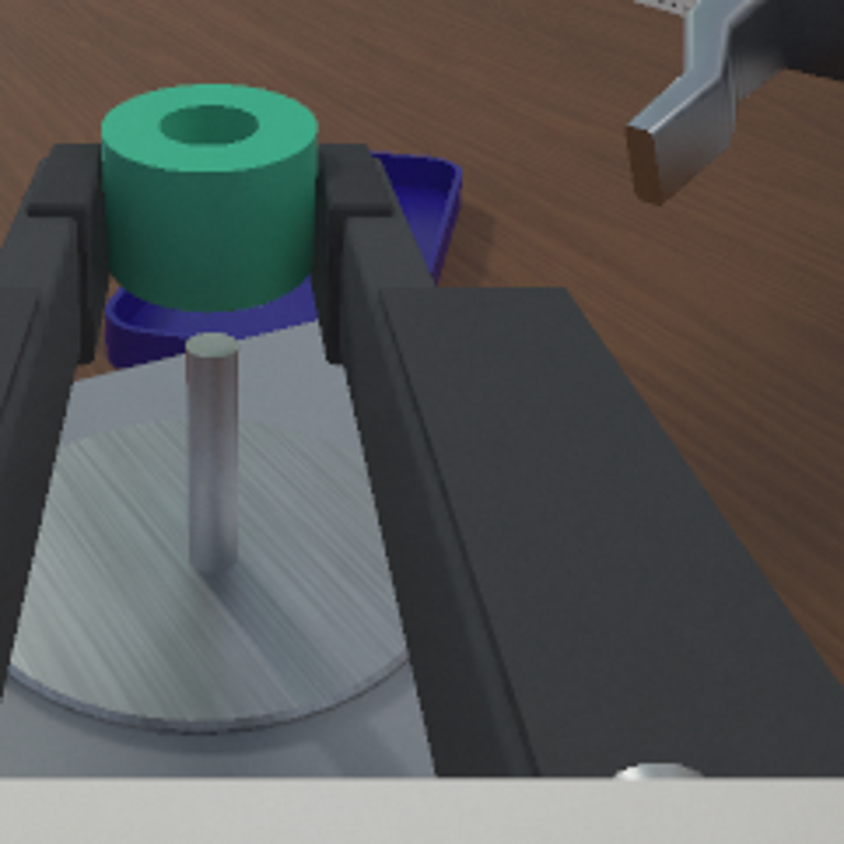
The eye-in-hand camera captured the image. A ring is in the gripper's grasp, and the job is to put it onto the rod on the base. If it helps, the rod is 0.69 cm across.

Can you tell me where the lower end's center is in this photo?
(210, 258)
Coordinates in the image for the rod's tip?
(212, 345)
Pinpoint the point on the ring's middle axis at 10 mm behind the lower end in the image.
(209, 190)
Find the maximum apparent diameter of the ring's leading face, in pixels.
205
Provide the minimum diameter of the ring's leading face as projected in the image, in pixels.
102
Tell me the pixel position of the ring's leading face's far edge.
(210, 211)
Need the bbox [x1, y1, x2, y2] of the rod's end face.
[186, 332, 238, 357]
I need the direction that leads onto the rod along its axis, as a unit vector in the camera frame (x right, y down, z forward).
[0.00, 0.94, 0.35]
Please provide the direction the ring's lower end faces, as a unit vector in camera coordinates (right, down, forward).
[0.01, 0.90, 0.44]
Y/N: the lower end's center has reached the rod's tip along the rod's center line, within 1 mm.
no
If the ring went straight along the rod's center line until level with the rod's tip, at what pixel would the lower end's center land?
(211, 331)
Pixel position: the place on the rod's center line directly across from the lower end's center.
(212, 270)
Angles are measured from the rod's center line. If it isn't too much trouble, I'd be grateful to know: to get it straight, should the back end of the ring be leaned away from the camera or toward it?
Away
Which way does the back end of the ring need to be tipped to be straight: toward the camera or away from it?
The back end needs to be tipped away from the camera.
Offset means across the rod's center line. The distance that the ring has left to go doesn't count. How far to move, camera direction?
3.7 mm toward the camera.
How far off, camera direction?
3.7 mm too far from the camera.
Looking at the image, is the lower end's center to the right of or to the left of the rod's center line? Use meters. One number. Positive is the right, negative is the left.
-0.0002
